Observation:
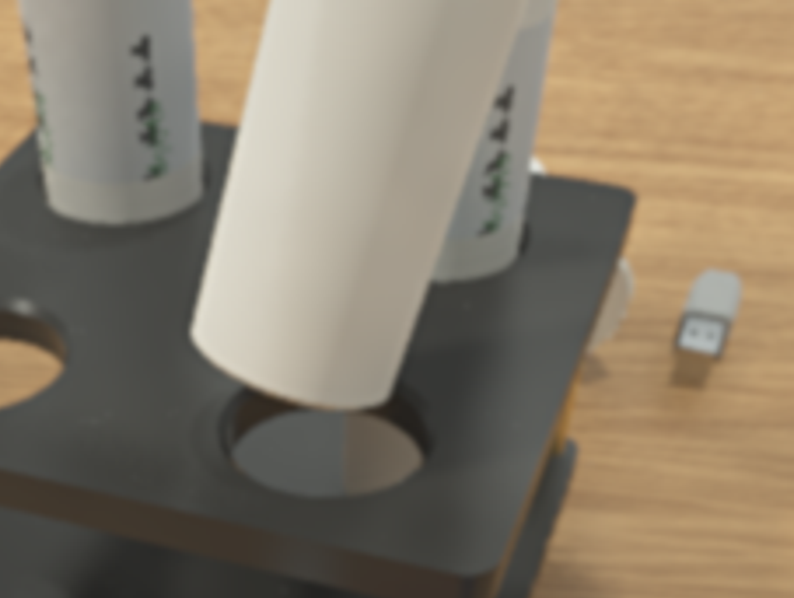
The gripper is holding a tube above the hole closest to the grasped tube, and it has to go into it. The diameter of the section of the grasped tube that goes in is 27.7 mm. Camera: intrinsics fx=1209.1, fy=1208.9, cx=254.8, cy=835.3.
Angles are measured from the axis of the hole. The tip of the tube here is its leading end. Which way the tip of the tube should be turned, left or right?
It should be turned to the right.
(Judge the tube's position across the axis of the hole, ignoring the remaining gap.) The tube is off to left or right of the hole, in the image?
Left
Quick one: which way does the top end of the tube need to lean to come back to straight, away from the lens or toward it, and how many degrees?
Toward the lens, 13.1°
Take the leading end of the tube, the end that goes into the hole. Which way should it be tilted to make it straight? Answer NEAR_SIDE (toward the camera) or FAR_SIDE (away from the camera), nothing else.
FAR_SIDE
